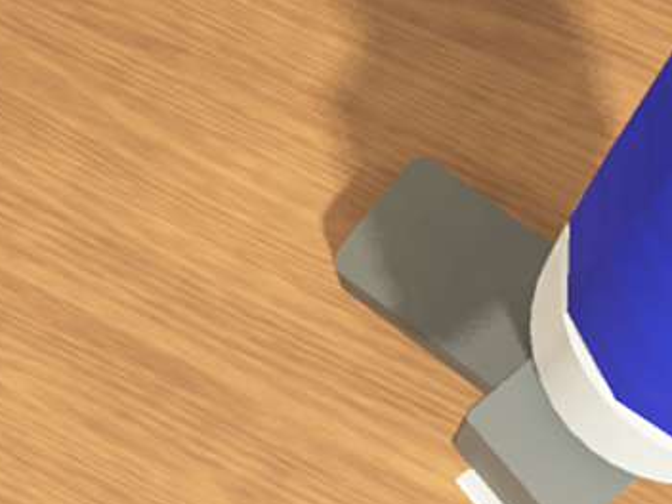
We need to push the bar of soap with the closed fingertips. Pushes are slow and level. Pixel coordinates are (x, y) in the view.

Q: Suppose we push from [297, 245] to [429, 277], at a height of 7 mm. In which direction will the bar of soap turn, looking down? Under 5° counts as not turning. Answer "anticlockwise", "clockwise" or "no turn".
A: no turn
